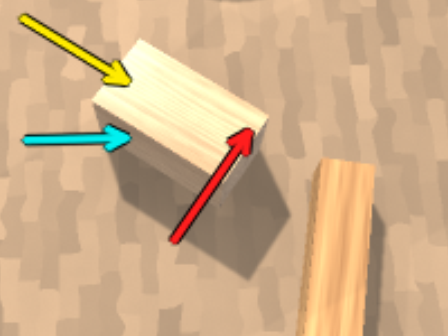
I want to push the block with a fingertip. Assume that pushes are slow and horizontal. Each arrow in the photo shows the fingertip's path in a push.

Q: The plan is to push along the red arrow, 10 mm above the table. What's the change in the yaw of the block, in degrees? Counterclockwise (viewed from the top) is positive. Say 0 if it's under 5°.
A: 51
